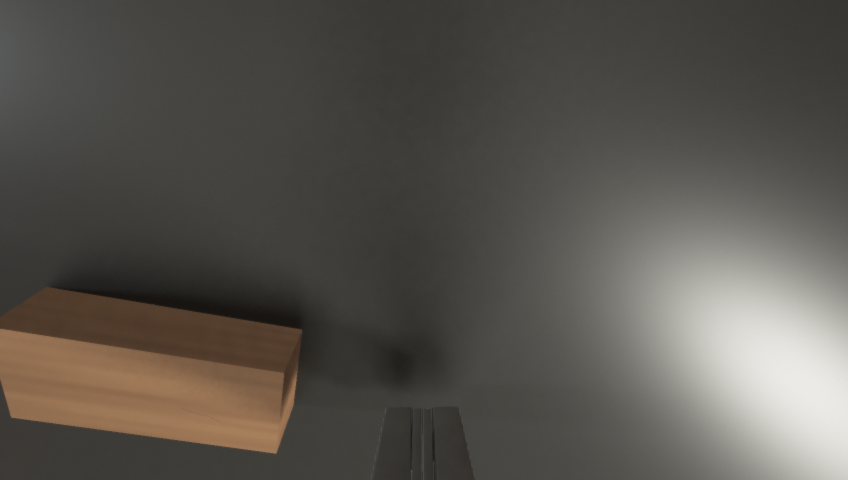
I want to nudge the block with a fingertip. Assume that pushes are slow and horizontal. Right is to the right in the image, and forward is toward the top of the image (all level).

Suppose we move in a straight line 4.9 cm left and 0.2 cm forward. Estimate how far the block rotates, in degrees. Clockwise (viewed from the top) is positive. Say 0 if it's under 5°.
14

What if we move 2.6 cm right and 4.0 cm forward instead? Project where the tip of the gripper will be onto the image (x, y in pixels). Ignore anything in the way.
[540, 291]
